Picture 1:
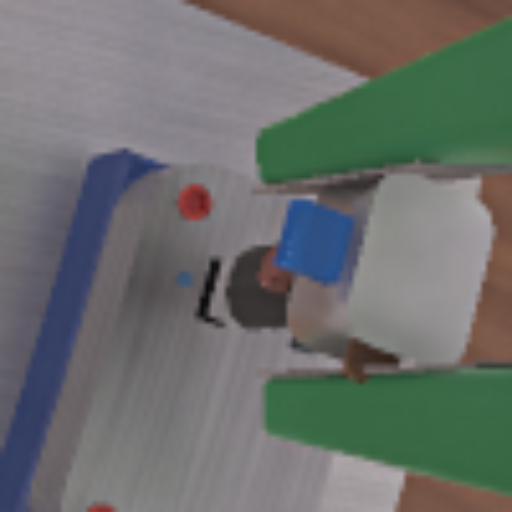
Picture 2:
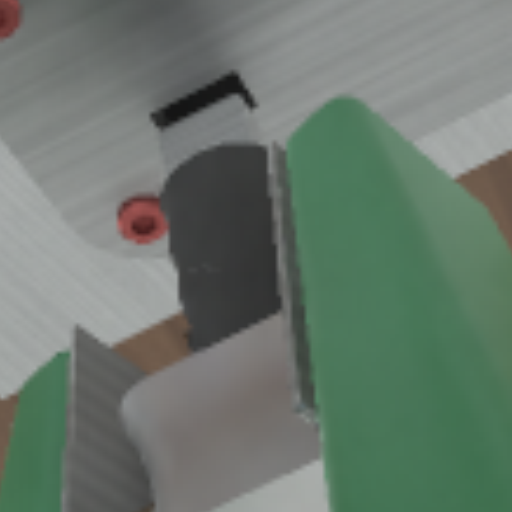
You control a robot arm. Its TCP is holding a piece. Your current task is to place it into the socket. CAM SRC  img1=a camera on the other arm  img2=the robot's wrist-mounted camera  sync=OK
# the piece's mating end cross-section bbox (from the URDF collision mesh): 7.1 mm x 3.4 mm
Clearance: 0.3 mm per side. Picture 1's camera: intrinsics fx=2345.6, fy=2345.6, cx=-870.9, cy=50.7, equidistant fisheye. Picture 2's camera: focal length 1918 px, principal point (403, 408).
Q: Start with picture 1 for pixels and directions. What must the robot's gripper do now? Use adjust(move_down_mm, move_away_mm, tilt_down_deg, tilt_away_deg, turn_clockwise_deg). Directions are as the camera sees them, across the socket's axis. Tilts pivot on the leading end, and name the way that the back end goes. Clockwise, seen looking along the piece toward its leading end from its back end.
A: adjust(0.0, 0.0, 0, 0, 0)

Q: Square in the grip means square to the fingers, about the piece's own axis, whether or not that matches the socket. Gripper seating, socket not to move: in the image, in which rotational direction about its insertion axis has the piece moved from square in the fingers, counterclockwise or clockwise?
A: Clockwise

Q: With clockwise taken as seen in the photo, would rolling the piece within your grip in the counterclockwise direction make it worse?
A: No

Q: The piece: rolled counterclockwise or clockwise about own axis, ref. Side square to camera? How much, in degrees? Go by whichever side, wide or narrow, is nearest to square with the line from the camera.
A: 23.4° clockwise

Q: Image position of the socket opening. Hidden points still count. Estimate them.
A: (217, 292)

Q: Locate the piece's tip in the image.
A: (226, 291)

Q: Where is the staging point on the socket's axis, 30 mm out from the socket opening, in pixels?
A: (341, 278)

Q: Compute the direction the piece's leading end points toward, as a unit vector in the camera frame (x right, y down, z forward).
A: [-0.01, 0.14, 0.99]

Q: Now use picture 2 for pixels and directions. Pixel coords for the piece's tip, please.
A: (207, 126)

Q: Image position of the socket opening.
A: (203, 110)

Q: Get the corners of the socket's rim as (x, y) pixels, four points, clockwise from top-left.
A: (148, 114), (235, 70), (258, 106), (172, 149)

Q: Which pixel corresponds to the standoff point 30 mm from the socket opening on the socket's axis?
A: (268, 371)

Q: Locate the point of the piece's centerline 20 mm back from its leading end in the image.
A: (249, 295)

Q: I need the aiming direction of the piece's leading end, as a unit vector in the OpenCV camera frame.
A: [-0.22, -0.69, 0.69]

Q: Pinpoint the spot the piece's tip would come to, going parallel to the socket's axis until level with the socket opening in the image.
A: (203, 110)

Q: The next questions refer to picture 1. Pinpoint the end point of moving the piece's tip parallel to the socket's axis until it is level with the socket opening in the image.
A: (218, 292)
